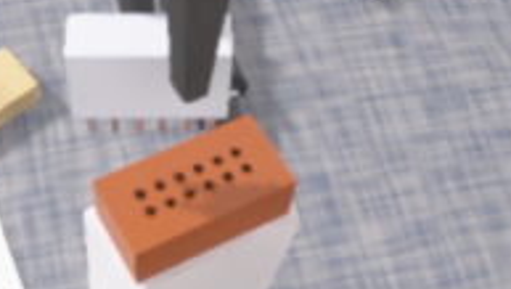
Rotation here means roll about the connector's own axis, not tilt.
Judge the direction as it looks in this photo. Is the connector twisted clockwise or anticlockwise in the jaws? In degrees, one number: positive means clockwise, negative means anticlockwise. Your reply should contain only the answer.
28

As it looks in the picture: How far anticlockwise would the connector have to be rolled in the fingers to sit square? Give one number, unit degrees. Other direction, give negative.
28

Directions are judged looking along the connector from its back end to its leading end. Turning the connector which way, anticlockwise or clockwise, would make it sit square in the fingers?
anticlockwise
